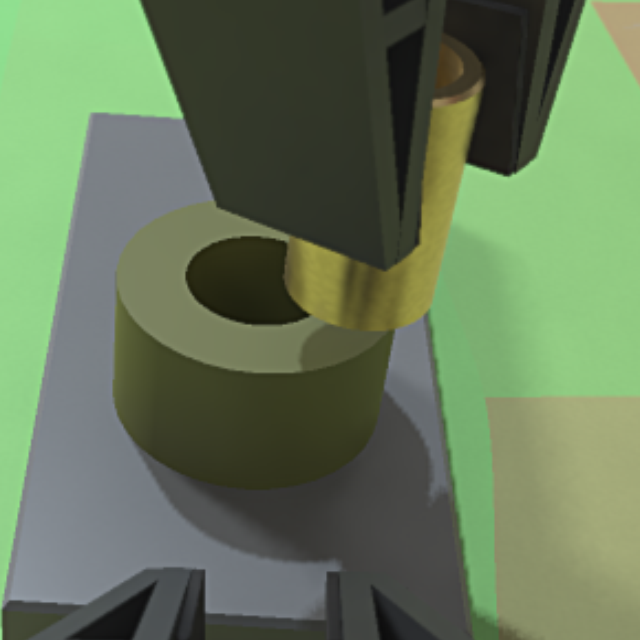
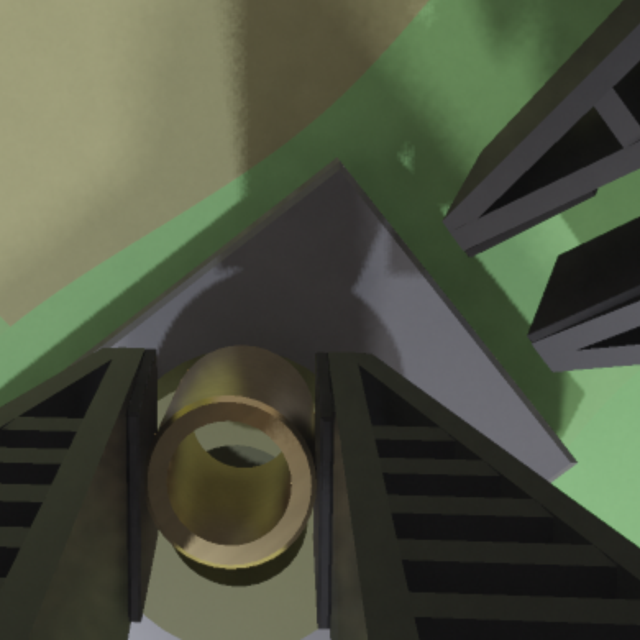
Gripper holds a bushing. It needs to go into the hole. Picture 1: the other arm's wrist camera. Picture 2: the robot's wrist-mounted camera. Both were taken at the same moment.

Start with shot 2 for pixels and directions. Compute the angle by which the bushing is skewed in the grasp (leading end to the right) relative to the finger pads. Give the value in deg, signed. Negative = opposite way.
1
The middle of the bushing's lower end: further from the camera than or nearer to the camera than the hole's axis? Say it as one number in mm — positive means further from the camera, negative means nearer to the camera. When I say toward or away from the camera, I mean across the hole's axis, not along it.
-11.6
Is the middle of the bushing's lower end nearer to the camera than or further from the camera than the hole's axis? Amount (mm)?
nearer, 11.6 mm
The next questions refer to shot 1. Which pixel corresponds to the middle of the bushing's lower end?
[358, 283]
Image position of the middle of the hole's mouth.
[258, 279]
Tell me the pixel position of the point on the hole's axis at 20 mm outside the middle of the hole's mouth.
[278, 100]
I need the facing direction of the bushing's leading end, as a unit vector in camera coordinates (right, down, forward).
[-0.08, 0.76, 0.64]
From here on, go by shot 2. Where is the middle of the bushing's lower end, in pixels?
[242, 416]
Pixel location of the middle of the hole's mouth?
[236, 516]
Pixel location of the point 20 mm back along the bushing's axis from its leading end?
[230, 473]
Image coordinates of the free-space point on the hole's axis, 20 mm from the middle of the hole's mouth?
[227, 590]
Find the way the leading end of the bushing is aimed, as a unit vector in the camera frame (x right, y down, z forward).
[0.10, -0.02, 0.99]
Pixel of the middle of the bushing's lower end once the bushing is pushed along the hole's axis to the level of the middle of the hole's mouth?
[245, 401]
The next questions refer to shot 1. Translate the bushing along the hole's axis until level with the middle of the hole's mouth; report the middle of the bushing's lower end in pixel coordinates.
[349, 336]
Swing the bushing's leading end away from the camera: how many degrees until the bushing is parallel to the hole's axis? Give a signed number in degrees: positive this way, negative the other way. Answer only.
0
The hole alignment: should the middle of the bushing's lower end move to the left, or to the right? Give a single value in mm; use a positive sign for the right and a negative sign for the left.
-9.4
